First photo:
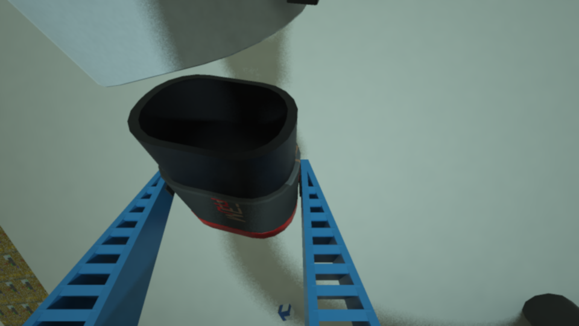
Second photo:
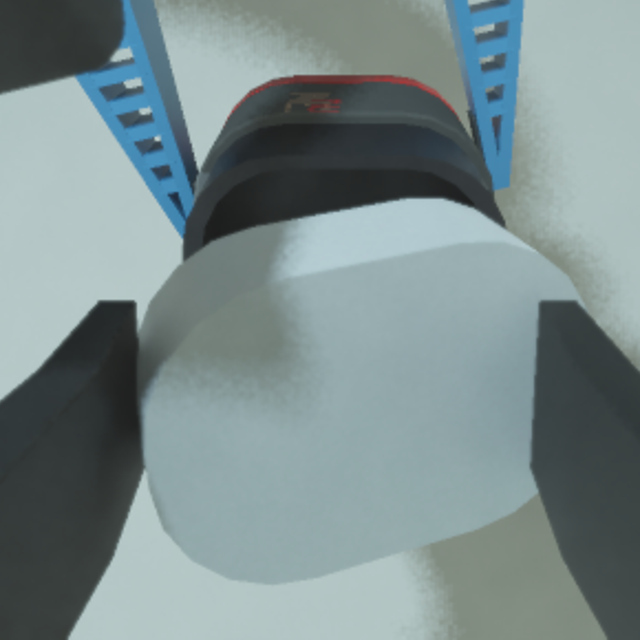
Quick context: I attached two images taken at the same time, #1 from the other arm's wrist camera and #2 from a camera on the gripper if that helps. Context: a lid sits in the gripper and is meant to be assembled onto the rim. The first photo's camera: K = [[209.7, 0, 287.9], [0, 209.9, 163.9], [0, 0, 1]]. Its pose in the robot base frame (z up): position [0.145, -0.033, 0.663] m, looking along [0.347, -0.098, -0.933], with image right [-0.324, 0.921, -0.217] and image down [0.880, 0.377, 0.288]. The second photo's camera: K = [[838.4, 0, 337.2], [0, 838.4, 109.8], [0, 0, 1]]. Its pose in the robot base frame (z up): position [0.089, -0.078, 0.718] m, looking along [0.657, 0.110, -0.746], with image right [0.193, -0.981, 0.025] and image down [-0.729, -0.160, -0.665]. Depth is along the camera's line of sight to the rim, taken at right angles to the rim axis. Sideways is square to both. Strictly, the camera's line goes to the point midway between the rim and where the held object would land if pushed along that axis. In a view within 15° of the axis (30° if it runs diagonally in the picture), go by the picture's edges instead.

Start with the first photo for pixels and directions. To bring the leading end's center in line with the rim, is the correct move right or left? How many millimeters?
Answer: left, 2.7 mm
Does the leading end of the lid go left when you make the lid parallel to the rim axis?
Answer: yes
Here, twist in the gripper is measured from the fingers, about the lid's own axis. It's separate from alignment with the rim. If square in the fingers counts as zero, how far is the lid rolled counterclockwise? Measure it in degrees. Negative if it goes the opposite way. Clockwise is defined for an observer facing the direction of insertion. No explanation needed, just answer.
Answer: +5
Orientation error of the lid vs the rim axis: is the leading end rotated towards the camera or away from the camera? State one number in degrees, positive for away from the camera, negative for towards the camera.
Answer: -10
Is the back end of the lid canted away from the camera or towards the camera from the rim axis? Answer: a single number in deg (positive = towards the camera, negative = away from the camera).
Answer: -10
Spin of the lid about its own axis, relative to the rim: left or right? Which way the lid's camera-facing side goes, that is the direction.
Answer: right
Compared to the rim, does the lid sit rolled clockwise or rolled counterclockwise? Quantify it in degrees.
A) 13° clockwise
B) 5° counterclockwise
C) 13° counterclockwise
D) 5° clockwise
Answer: B
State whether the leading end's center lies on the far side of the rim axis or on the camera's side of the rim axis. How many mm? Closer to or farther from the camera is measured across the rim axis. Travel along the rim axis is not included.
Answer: far side, 2.7 mm
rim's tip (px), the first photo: (214, 109)
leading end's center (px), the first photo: (199, 33)
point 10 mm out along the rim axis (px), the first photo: (204, 81)
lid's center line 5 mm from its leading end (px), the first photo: (186, 10)
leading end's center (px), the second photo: (342, 344)
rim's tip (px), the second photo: (345, 261)
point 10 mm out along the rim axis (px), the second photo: (345, 287)
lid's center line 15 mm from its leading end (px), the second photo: (378, 400)
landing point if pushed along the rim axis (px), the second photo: (341, 282)
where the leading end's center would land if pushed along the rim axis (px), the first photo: (221, 102)
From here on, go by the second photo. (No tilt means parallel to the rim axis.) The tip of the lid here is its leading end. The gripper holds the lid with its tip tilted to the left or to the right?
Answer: The tip is tilted to the left.
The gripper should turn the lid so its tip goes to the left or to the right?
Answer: So the tip goes to the right.
